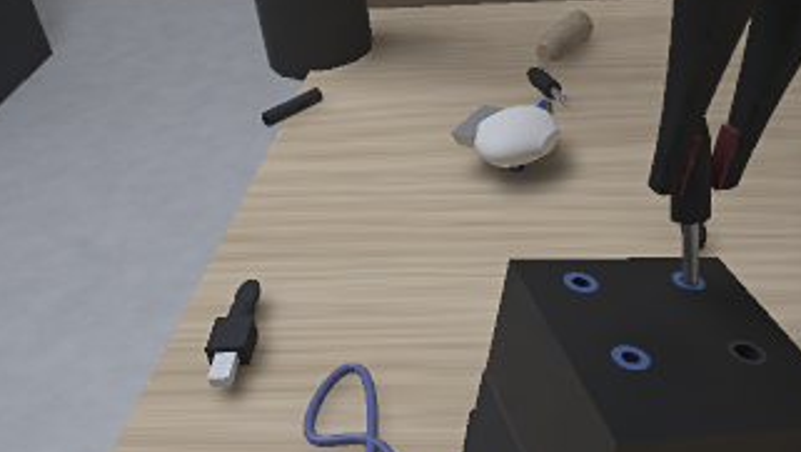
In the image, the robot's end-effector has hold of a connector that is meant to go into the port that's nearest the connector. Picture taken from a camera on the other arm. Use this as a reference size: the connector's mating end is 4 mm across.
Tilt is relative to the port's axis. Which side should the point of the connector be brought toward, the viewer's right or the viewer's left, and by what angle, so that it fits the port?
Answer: The viewer's left, 18°

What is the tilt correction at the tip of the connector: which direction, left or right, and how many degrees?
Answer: Left, 18°

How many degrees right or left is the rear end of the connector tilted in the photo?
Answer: 18° left.

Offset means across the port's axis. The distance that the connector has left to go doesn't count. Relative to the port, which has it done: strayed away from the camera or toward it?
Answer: toward

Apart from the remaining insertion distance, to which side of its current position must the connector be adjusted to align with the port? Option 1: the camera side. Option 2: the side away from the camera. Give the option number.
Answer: 2

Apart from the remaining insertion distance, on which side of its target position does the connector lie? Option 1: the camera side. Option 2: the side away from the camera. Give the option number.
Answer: 1
